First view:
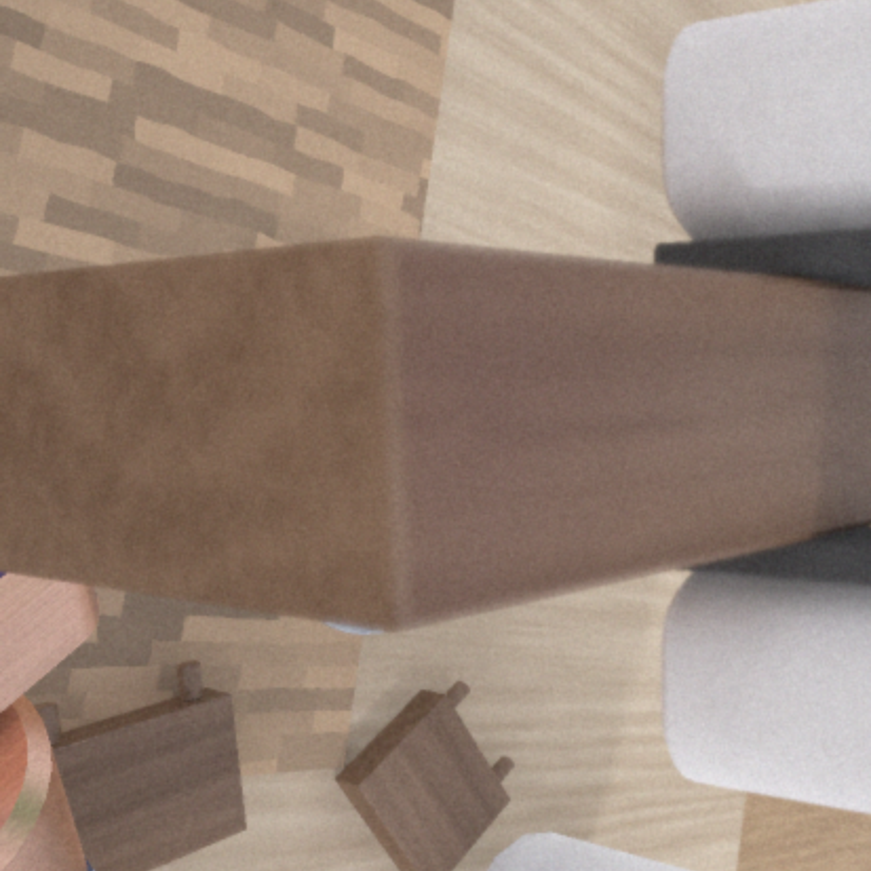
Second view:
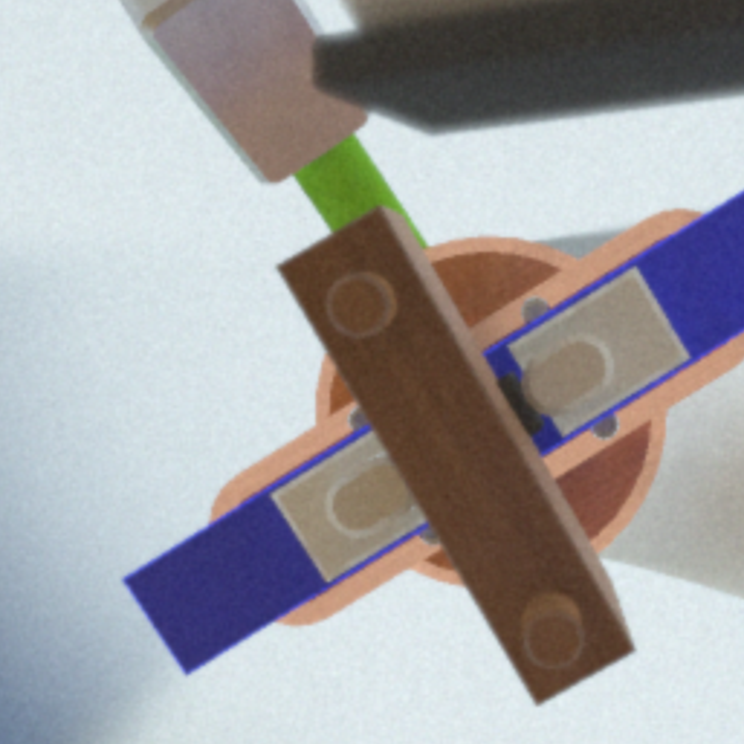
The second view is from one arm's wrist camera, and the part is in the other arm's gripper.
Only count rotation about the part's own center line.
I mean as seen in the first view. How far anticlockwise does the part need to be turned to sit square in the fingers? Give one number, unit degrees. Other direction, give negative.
-2
